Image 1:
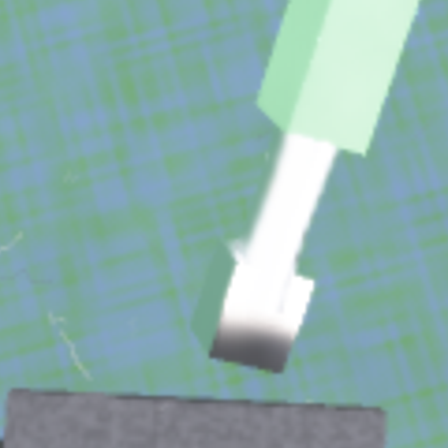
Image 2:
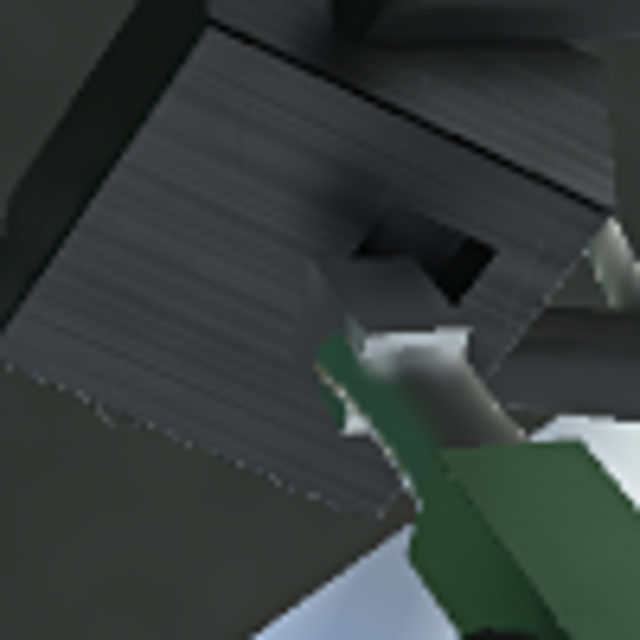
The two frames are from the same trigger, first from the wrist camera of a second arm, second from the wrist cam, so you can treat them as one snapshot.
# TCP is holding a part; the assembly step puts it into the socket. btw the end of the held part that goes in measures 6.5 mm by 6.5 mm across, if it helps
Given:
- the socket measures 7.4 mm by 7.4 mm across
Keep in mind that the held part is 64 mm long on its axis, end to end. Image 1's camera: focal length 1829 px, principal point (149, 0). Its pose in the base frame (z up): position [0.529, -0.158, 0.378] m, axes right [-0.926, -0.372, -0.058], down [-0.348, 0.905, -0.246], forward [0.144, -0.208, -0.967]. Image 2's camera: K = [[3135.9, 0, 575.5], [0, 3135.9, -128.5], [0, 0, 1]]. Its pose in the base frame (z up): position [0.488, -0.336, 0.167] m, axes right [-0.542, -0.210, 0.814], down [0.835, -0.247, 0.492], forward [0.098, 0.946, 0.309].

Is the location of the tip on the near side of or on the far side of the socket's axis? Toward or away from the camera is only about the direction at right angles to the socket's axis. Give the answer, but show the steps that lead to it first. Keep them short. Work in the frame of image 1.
Image 1: tip at (234, 351), socket at (255, 401)
Image 2: tip at (349, 304), socket at (414, 267)
Let g be the gap along the axis, d the offset away from image 1's camera, and s the offset to the right in image 1
s ≈ -1.8 mm
In image 1 it looks 3.9 mm out along the axis: 1.0 g - 0.01 d = 3.9
In image 2 it looks -3.8 mm across the axis (right is positive): -0.83 d + 0.55 s = -3.8
Solving: g = 3.9 mm, d = 3.4 mm
=> Far side
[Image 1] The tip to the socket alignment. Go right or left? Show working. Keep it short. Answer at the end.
Tip at (234, 351), socket at (255, 401)
Gap along the axis ≈ 3.9 mm
Pushed straight in, it lands at (232, 400)
Its miss has a component of 22.6 px left
Scale that way ≈ 12.46 px/mm
Offset = 22.6 / 12.46 = 1.8 mm
=> Right
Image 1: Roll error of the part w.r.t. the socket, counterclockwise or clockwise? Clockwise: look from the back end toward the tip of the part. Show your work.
Across its tip, its midline runs from (198, 342) to (270, 359)
Matched to the socket, that would run from (196, 338) to (272, 363)
So it's rolled about 16° counterclockwise
=> Counterclockwise
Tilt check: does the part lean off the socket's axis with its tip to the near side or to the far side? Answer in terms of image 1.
Far side
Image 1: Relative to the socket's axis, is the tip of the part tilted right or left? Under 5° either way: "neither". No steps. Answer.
Left
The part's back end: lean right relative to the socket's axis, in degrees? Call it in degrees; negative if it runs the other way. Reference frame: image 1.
16
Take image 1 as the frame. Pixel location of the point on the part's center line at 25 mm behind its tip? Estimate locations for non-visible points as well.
(331, 63)
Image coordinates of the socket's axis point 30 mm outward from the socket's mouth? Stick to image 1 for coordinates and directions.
(268, 31)
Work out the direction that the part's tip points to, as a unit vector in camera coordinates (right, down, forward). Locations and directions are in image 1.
[-0.30, 0.94, 0.13]
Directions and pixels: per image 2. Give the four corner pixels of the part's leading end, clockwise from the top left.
(310, 259), (410, 254), (387, 348), (287, 355)
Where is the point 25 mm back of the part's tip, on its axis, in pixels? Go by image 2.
(540, 559)
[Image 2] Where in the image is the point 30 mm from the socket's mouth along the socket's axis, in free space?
(414, 632)
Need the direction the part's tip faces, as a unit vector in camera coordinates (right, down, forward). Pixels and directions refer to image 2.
[-0.46, -0.42, 0.78]
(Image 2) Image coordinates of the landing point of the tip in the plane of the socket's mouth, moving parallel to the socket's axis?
(350, 262)
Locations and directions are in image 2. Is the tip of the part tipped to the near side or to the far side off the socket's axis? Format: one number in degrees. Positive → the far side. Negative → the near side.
4
